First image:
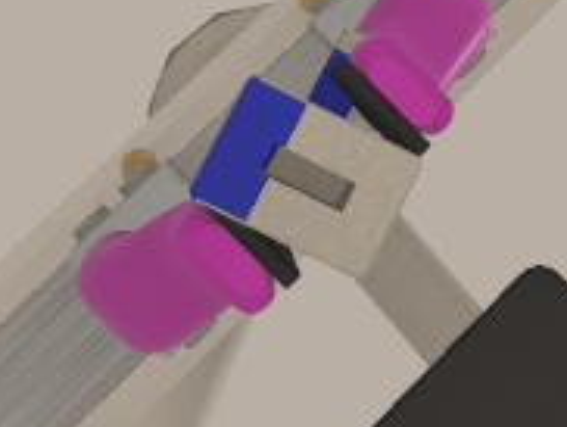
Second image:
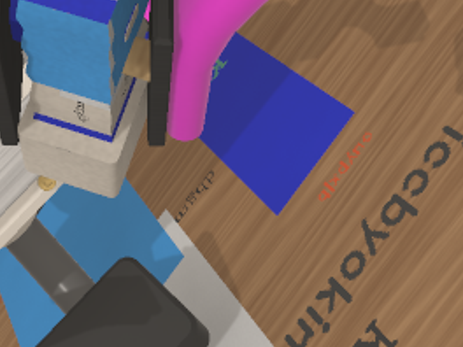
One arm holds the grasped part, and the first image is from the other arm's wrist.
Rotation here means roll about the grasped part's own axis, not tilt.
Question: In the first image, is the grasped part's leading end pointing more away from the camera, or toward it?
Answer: toward

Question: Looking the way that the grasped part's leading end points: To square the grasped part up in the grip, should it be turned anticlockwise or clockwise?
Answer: anticlockwise
